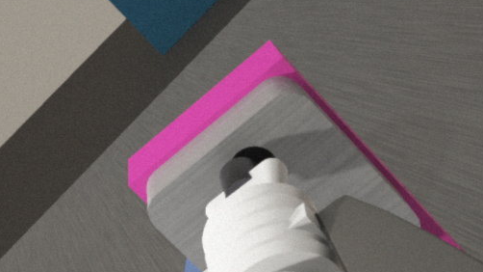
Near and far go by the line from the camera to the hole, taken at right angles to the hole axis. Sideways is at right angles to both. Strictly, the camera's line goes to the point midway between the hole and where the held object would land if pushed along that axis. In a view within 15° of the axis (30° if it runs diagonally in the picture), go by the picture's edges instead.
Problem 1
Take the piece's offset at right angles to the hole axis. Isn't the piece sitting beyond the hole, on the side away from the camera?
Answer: No
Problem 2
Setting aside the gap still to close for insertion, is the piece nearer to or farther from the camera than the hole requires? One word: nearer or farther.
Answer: nearer
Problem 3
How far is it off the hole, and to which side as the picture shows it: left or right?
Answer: 4.1 mm to the left
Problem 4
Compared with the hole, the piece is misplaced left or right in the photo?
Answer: Left
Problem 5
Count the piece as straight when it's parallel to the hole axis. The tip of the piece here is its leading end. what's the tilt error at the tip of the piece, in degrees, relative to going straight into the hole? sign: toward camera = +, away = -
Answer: +3.0°
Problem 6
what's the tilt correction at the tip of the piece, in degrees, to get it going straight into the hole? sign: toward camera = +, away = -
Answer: -3.0°
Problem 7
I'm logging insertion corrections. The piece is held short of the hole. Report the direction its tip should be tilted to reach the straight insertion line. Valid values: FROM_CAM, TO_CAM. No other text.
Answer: FROM_CAM
